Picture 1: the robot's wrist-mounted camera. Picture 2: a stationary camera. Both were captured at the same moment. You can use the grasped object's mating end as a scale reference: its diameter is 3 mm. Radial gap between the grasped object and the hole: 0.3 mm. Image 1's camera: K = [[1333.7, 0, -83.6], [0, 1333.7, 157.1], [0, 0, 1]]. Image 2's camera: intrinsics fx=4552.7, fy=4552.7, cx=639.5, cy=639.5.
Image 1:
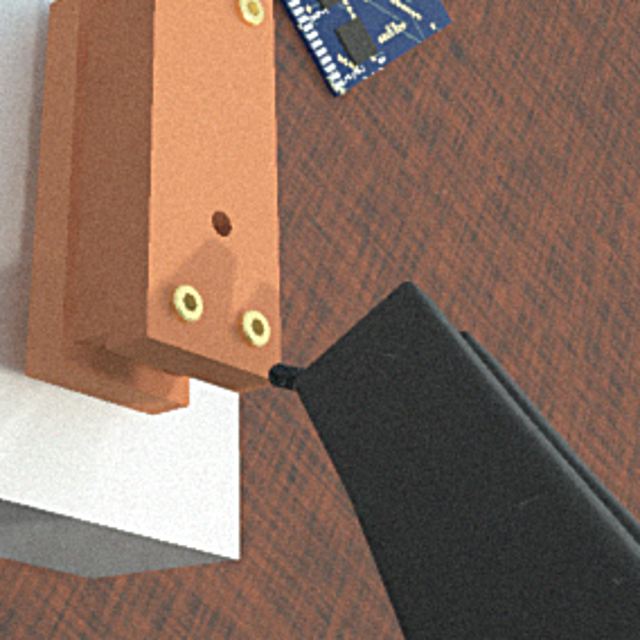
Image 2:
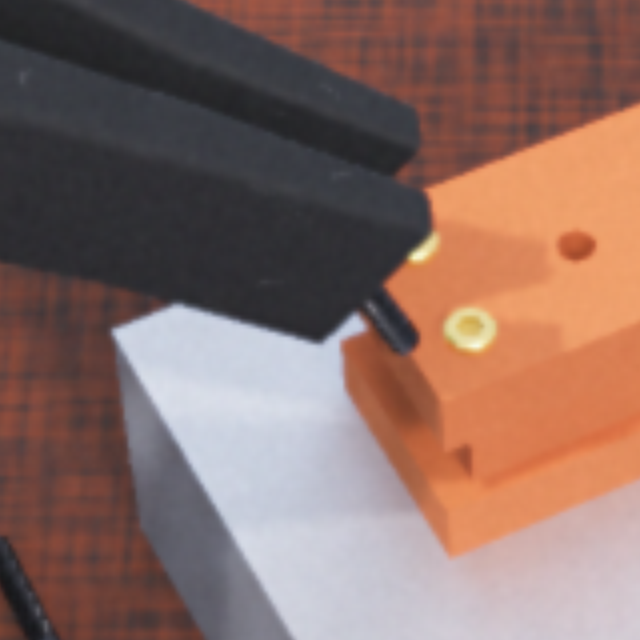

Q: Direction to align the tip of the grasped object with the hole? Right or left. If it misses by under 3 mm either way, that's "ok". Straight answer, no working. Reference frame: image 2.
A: Right

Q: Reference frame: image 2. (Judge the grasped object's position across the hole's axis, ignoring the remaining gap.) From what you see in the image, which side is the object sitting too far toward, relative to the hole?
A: The left

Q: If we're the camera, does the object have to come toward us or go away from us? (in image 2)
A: away from us

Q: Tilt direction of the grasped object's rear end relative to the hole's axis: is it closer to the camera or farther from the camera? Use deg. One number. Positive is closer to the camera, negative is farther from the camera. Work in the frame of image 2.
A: +4

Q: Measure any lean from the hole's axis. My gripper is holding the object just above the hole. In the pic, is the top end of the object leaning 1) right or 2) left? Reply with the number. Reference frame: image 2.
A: 2

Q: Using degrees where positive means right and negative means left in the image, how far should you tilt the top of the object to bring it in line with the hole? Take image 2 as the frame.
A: 21°

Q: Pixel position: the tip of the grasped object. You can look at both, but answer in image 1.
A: x=277, y=375

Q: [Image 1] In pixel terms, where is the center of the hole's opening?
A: x=221, y=223

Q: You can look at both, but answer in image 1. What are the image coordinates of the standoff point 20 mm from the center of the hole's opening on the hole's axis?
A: x=345, y=174

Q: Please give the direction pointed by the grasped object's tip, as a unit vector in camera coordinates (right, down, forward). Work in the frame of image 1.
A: [-0.39, 0.02, 0.92]

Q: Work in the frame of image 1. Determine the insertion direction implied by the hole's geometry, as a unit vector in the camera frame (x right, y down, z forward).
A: [-0.55, 0.33, 0.77]

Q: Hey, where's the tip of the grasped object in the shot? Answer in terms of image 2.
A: x=406, y=341

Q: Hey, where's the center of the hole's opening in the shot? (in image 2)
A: x=576, y=245

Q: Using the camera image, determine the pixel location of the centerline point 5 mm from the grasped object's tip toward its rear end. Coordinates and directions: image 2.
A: x=383, y=311

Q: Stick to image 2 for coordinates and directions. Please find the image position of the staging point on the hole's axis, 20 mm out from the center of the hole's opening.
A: x=574, y=97

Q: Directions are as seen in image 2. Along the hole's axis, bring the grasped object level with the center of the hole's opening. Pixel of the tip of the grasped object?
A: x=407, y=368

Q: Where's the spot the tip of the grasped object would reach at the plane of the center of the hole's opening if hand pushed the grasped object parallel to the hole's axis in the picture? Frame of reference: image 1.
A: x=254, y=381
